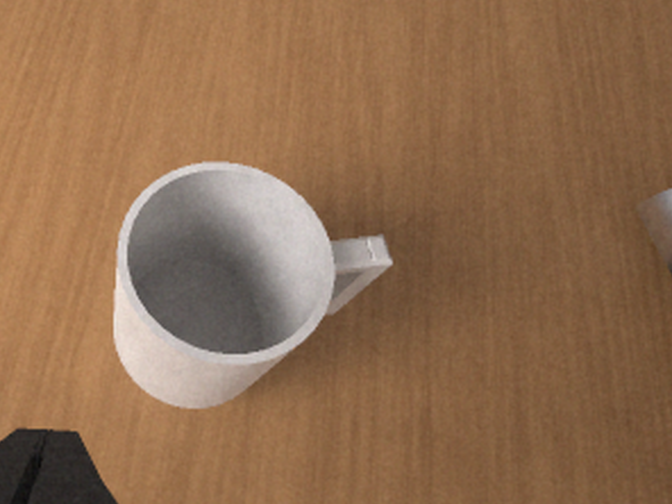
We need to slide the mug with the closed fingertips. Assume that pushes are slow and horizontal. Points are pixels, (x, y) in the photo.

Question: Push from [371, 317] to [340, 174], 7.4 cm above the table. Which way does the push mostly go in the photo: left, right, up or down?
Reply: up

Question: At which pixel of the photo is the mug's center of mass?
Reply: [216, 301]

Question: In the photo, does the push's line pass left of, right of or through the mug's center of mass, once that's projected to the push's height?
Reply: Right of it

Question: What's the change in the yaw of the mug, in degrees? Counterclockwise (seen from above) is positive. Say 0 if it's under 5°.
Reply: 42
